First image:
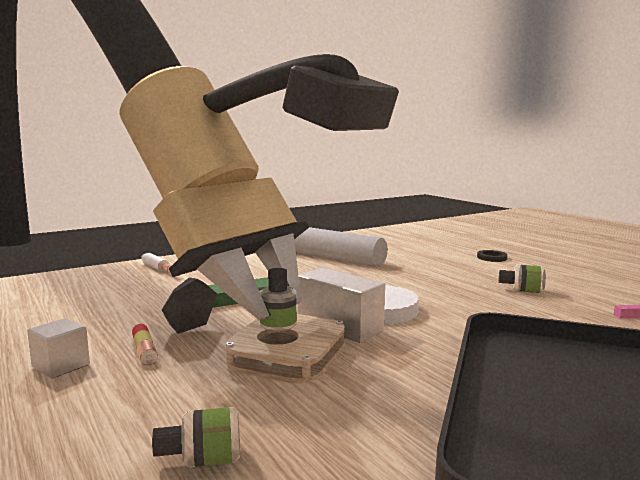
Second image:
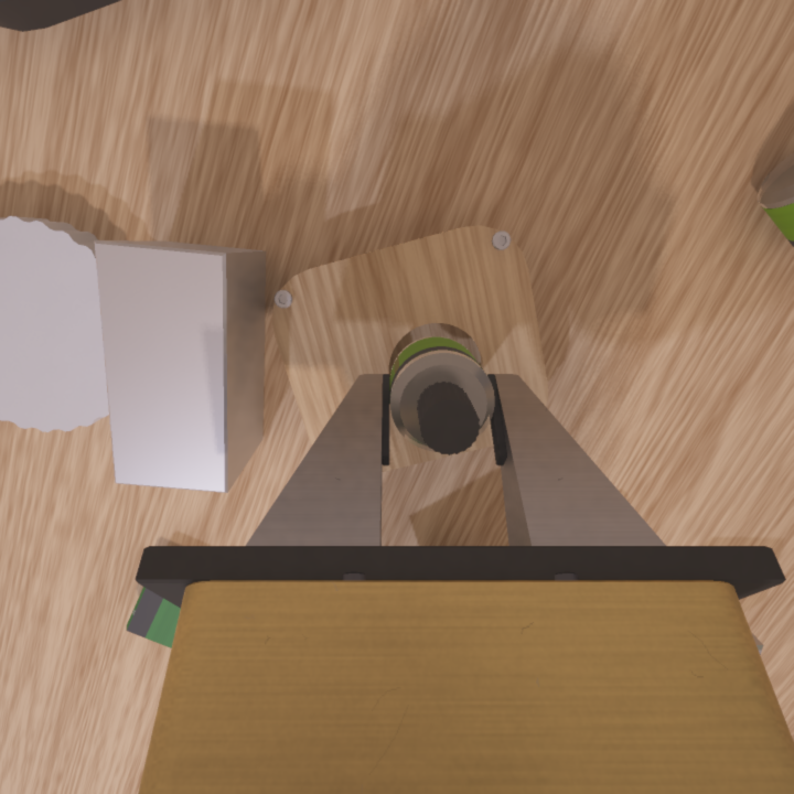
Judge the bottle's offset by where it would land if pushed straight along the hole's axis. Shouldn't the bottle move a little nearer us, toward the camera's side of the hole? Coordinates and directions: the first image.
Yes
